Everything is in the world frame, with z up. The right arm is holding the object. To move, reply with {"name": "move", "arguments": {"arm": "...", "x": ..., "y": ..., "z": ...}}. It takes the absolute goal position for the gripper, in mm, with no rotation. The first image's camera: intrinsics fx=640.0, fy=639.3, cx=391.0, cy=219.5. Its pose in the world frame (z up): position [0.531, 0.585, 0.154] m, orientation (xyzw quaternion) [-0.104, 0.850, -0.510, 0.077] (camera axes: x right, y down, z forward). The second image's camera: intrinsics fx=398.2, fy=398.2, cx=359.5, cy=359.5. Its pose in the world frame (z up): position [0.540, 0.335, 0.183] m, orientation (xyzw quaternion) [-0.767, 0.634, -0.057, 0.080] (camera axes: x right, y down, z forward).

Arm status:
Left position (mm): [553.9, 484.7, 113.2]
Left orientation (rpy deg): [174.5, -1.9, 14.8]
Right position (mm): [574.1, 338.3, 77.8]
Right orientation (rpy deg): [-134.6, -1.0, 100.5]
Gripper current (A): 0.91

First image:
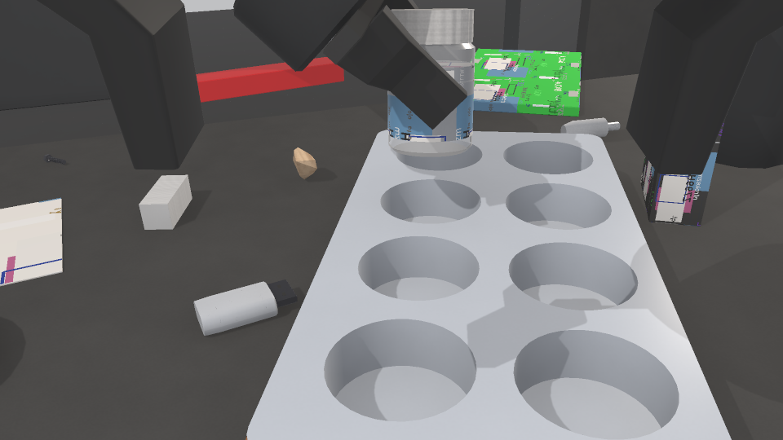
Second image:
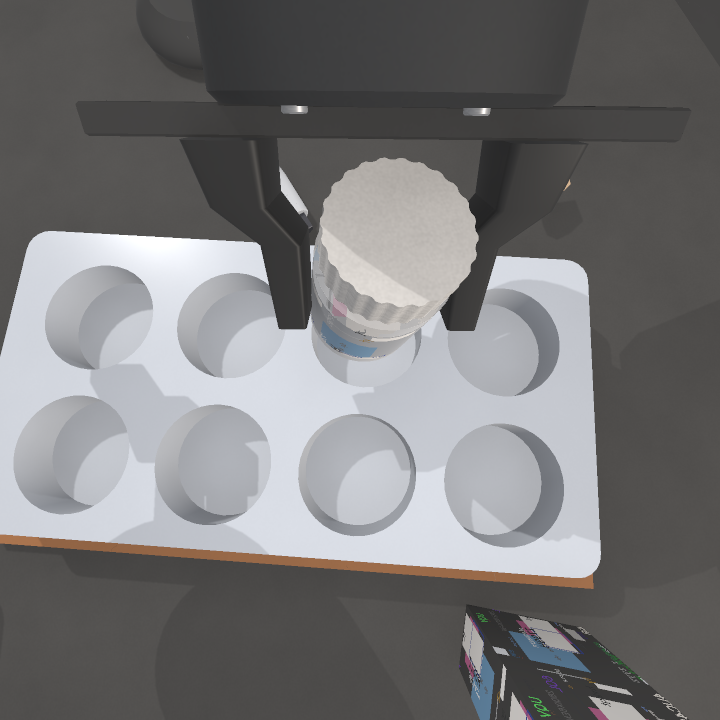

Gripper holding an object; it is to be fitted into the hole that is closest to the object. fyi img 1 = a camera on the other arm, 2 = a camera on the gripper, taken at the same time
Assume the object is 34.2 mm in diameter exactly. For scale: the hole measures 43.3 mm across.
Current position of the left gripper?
[553.9, 484.7, 113.2]
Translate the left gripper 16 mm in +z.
{"name": "move", "arguments": {"arm": "left", "x": 553.9, "y": 484.7, "z": 129.2}}
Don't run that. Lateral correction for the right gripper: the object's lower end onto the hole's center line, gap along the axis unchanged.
{"name": "move", "arguments": {"arm": "right", "x": 574.1, "y": 336.7, "z": 77.8}}
